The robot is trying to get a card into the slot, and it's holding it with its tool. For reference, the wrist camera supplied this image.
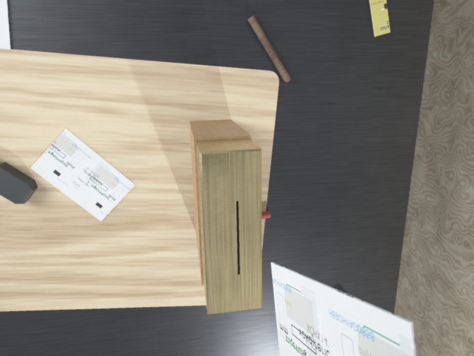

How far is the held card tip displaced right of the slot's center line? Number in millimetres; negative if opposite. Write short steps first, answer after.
Tip at [277, 324], slot at [238, 238]
Gap along the axis ≈ 92.6 mm
Pushed straight in, it lands at [242, 235]
Its miss has a component of 4.9 px right
Scale that way ≈ 1.47 px/mm
Offset = 4.9 / 1.47 = 3.3 mm
=> 3.3
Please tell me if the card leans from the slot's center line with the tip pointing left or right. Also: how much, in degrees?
Left, 12°
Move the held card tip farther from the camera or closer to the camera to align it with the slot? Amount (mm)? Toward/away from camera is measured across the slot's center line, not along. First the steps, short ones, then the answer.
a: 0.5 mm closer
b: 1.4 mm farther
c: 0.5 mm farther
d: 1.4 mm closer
Tip at [277, 324], slot at [238, 238]
Gap along the axis ≈ 92.6 mm
Pushed straight in, it lands at [242, 235]
Its miss has a component of 1.9 px closer to the camera
Scale that way ≈ 1.33 px/mm
Offset = 1.9 / 1.33 = 1.4 mm
=> b
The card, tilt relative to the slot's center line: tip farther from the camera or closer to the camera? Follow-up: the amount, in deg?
Farther, 17°
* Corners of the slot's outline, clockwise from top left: [236, 202], [238, 202], [239, 273], [237, 273]
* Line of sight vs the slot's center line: 27°
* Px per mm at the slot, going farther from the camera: 1.3
